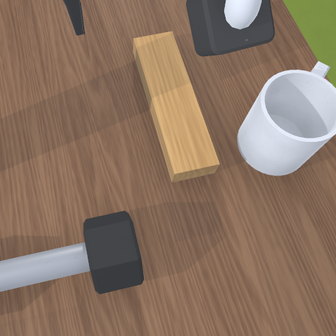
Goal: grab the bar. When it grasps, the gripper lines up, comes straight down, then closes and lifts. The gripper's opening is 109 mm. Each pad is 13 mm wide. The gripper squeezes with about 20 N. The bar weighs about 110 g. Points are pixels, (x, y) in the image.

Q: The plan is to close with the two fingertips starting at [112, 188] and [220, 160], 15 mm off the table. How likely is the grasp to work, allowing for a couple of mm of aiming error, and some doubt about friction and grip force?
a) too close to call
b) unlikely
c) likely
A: a
